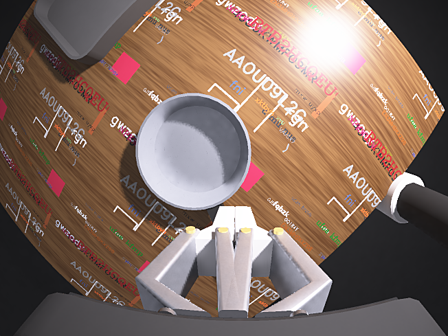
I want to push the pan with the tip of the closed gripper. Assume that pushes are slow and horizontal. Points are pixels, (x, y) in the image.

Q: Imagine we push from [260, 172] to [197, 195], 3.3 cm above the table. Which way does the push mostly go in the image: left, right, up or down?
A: left

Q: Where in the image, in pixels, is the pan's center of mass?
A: [196, 156]

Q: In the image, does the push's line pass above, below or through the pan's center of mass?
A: Below it

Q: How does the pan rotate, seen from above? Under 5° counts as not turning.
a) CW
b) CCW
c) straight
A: a
